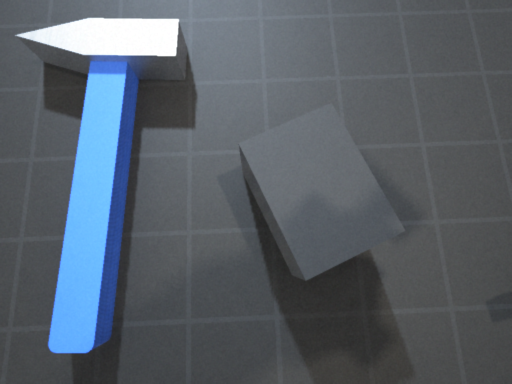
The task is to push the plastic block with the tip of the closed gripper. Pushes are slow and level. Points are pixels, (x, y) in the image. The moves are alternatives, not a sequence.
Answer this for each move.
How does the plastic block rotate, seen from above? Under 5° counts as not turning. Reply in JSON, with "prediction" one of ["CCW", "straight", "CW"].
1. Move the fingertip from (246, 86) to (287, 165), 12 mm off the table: {"prediction": "straight"}
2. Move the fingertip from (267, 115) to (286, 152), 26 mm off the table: {"prediction": "straight"}
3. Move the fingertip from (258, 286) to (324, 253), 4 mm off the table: {"prediction": "CCW"}
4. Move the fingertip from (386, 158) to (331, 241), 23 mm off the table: {"prediction": "CW"}
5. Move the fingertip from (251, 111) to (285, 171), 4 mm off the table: {"prediction": "straight"}
